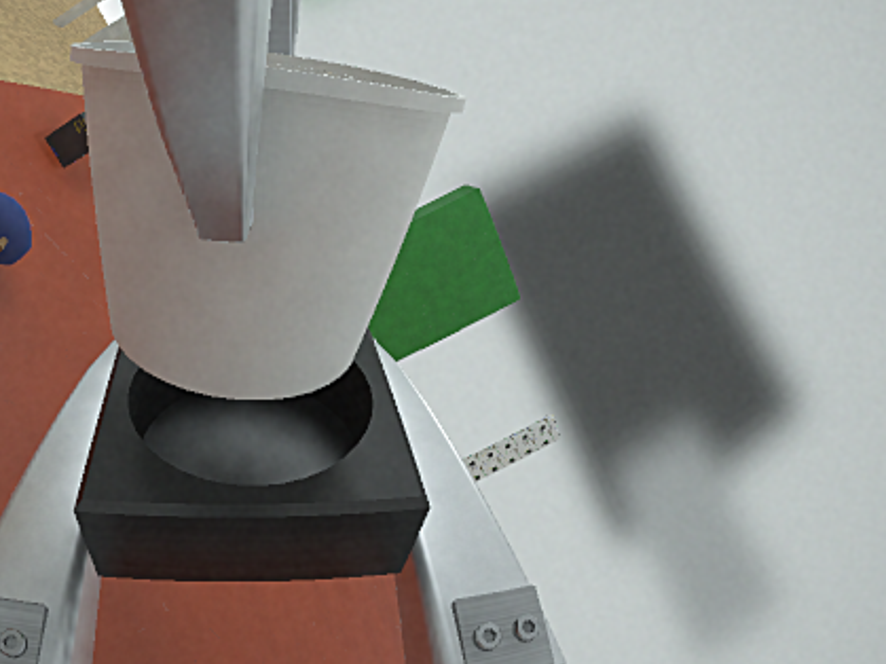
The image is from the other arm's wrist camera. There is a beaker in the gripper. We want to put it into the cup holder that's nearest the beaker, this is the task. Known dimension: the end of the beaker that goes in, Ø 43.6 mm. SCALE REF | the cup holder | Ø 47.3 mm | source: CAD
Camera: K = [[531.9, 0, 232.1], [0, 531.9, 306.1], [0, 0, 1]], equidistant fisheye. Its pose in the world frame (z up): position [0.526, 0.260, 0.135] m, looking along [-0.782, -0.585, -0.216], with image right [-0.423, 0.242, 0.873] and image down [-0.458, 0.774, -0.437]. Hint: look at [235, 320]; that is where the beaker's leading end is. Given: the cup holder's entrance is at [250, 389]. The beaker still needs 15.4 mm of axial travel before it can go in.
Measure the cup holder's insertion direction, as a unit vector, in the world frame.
[-0.80, 0.35, -0.49]

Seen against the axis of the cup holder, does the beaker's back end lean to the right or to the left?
right

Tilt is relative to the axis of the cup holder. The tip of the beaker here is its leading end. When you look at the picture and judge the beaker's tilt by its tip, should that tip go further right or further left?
The tip should go further right.

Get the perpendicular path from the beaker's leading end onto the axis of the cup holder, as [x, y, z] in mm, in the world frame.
[-1.0, 1.4, 2.6]

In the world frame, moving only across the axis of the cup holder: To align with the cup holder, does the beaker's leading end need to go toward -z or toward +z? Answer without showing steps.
+z

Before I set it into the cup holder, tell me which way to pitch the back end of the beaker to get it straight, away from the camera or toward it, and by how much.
Toward the camera by 3°

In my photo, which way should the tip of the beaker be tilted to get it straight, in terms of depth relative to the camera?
Away from the camera

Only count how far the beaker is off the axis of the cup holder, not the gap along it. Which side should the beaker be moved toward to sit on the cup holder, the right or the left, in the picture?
right

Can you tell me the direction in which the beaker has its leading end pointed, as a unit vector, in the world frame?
[-0.73, 0.36, -0.58]
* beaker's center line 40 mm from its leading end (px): [266, 89]
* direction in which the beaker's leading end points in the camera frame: [-0.11, 0.87, 0.49]
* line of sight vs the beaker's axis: 59°
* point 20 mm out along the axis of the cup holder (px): [253, 300]
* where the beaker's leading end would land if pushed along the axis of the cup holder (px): [234, 387]
